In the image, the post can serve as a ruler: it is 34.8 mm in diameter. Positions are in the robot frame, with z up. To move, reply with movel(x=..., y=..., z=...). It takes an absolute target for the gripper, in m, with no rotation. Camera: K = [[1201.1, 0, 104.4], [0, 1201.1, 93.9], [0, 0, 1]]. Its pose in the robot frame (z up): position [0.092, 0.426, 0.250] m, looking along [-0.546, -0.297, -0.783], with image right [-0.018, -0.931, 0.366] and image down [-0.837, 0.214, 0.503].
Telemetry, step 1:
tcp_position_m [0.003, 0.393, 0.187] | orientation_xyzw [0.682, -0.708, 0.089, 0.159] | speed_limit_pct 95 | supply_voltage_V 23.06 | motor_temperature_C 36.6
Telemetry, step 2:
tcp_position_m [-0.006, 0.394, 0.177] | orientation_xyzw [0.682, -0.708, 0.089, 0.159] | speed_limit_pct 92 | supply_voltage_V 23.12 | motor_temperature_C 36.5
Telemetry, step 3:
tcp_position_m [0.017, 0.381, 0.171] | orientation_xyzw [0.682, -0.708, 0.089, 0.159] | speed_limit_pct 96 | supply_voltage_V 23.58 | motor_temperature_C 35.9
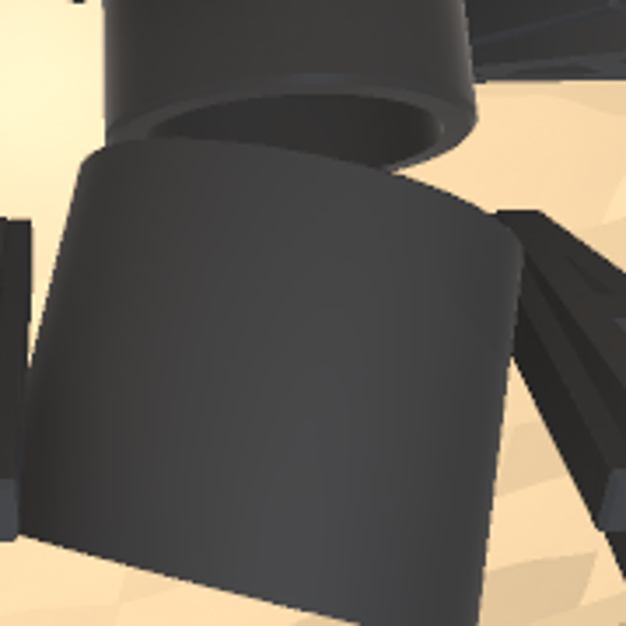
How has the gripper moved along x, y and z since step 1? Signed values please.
[0.014, -0.012, -0.016]

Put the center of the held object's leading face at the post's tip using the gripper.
movel(x=0.020, y=0.378, z=0.164)
